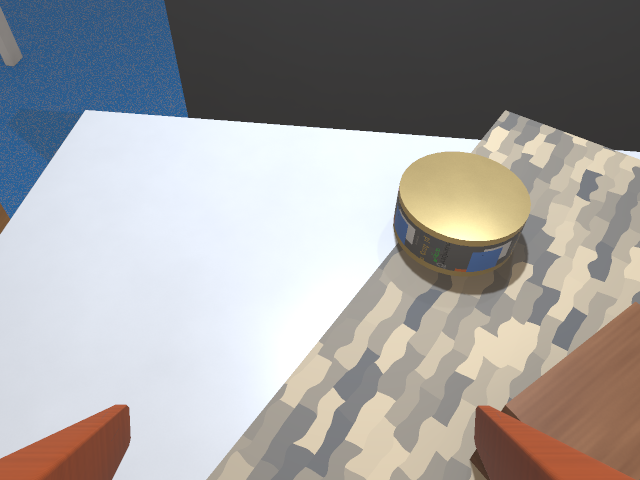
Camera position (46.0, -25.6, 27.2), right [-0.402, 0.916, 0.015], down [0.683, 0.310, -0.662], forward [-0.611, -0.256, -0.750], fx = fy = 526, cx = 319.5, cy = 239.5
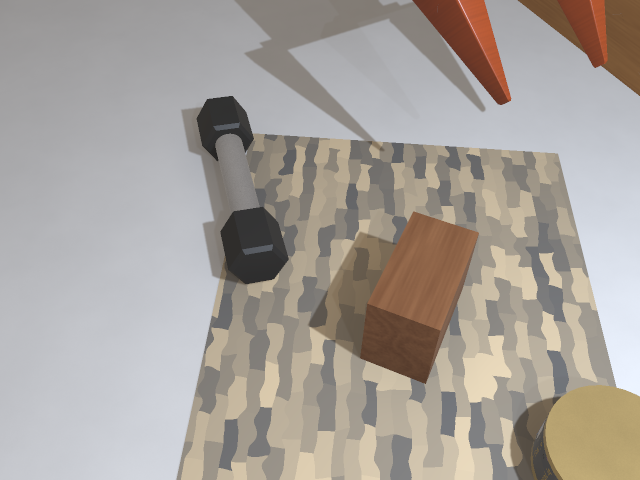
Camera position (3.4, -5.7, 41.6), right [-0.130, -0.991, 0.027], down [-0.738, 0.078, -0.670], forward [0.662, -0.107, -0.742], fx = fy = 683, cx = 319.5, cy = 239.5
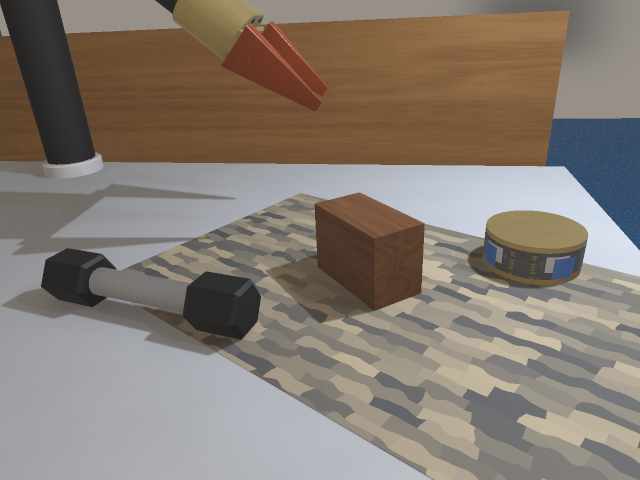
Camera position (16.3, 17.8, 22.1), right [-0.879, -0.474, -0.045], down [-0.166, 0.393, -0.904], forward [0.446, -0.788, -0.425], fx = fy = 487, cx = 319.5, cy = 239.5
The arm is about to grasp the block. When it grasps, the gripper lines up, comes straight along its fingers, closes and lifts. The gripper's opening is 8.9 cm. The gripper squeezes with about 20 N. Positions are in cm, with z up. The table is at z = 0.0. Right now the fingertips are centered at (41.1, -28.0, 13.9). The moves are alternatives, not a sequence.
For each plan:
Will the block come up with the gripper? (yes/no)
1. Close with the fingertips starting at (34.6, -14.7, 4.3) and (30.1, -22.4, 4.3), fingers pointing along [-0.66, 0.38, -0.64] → yes
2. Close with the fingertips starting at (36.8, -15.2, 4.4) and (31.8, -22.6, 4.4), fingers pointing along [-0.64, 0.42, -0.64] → yes
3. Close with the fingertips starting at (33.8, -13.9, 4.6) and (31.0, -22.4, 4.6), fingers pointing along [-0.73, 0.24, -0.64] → yes
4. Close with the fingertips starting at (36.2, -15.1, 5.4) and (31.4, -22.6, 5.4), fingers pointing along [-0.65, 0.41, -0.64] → yes
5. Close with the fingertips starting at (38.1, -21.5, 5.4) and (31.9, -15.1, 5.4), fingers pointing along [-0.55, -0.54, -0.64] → no
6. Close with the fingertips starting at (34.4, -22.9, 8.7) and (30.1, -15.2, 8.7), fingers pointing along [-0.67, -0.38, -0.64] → no
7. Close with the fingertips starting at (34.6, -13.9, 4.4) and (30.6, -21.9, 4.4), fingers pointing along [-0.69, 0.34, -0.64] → yes
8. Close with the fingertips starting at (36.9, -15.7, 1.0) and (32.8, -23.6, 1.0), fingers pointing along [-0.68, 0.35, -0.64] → yes
